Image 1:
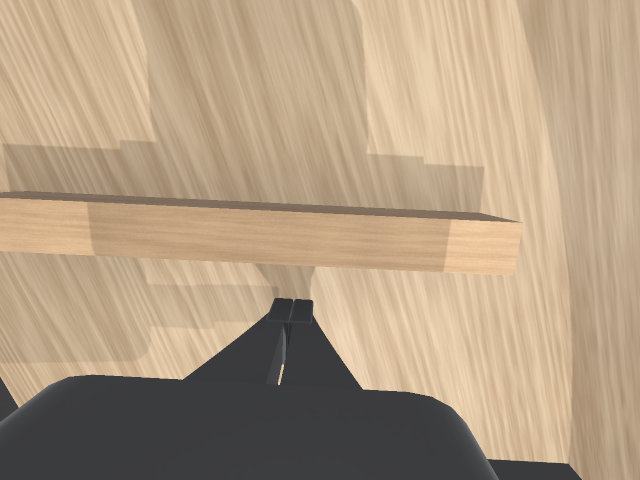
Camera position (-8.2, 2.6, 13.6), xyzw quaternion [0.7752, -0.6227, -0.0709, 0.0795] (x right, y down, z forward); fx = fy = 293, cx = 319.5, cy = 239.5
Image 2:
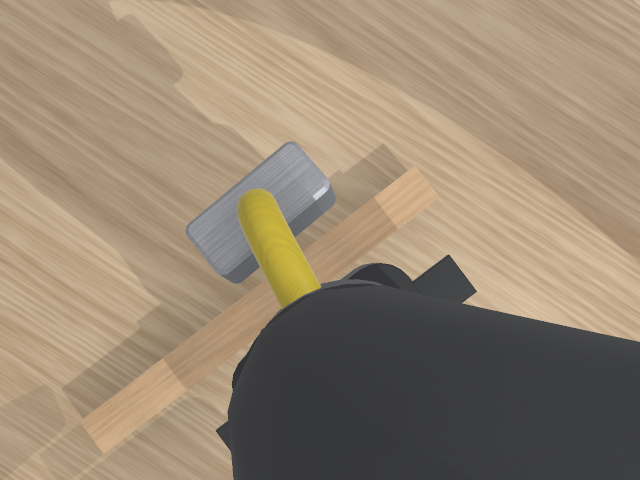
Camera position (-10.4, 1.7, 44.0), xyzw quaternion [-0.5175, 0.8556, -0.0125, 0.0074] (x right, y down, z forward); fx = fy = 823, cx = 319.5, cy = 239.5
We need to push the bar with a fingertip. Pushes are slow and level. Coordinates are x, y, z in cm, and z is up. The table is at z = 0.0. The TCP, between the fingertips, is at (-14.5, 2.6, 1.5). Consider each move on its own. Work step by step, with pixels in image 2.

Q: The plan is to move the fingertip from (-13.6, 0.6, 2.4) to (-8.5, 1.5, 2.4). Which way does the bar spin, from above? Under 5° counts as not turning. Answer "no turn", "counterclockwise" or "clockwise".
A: Center of mass: (262, 307)
Path: (369, 311) to (306, 229)
Looking along the push, its line passes 4.3 cm right of the center of mass.
Pushing on the right turns it counterclockwise.
Answer: counterclockwise

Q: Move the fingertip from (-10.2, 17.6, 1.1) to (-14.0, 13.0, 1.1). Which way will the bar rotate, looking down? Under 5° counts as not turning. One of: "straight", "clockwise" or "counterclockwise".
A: Center of mass: (262, 307)
Path: (45, 403) to (158, 428)
Looking along the push, its line passes 7.3 cm right of the center of mass.
Pushing on the right turns it counterclockwise.
Answer: counterclockwise

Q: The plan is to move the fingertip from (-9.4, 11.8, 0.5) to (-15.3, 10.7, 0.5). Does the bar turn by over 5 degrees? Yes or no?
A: Center of mass: (262, 307)
Path: (141, 335) to (211, 427)
Looking along the push, its line passes 6.0 cm right of the center of mass.
Pushing on the right turns it counterclockwise.
Answer: Yes
